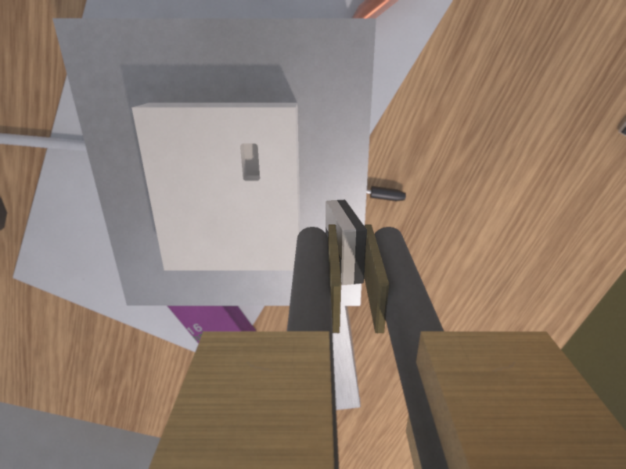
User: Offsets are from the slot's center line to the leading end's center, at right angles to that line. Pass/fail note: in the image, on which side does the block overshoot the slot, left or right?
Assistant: Right
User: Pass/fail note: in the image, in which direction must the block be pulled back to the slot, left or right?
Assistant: Left
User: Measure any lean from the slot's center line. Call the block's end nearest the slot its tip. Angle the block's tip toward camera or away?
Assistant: toward
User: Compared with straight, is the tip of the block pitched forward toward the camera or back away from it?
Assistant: The tip is pitched back away from the camera.
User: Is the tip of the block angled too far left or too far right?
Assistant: Too far left
